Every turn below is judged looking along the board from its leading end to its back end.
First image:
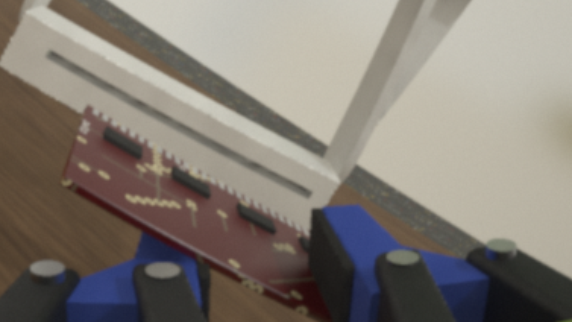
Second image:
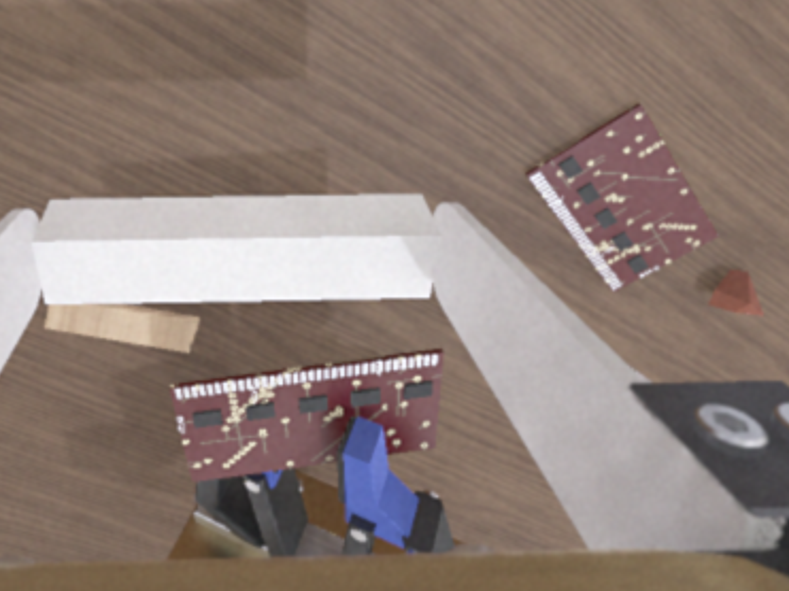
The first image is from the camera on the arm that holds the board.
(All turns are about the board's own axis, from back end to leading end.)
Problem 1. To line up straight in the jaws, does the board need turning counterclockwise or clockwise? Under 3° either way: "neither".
Clockwise
